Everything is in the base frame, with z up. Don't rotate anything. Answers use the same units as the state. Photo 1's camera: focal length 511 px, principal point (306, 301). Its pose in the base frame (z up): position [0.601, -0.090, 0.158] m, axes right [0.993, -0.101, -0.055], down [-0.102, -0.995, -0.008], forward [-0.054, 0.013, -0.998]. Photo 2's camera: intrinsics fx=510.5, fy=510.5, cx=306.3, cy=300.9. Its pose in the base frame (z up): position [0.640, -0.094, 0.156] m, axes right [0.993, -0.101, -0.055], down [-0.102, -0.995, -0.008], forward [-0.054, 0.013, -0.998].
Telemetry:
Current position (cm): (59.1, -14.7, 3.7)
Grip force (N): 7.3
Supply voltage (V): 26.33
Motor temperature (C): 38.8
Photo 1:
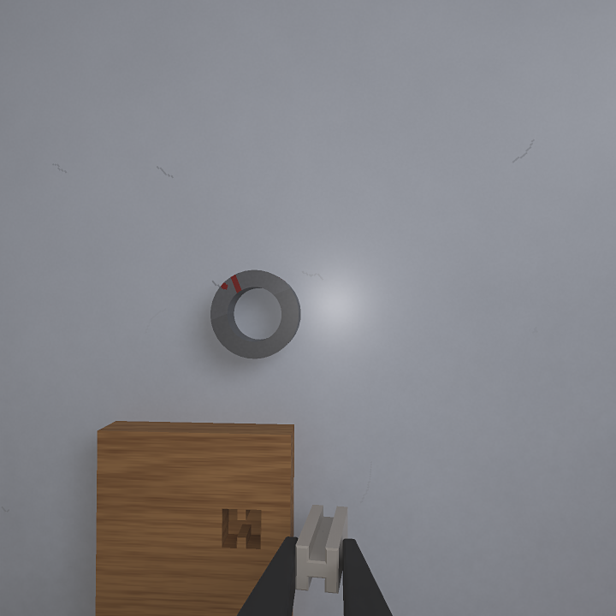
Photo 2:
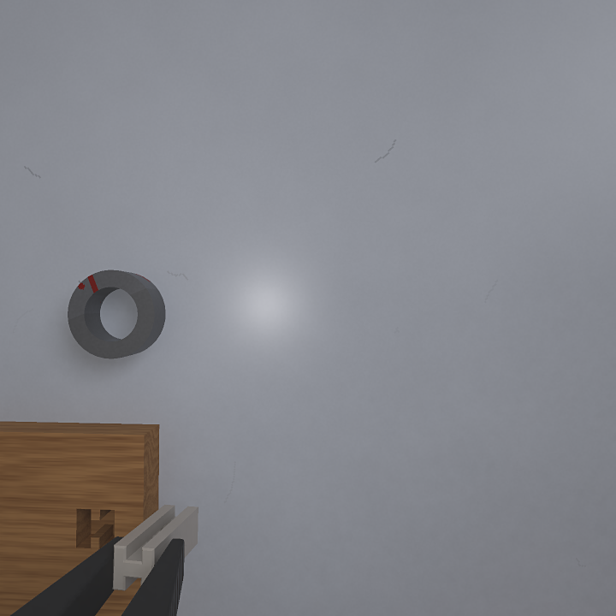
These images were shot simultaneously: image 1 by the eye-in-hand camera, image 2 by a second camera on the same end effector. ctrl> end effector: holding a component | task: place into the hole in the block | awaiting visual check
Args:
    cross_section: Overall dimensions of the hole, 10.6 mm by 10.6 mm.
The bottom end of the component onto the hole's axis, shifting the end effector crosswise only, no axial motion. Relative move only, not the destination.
(-2.4, 0.0, 0.0)
